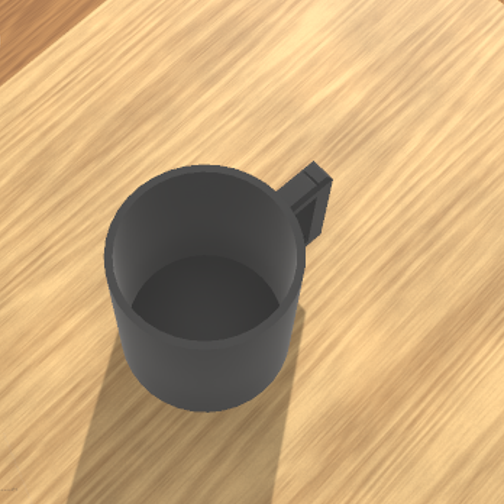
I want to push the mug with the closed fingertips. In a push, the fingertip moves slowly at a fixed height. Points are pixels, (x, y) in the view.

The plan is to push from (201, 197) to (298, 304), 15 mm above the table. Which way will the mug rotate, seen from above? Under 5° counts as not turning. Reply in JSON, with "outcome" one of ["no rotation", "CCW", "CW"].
{"outcome": "CW"}
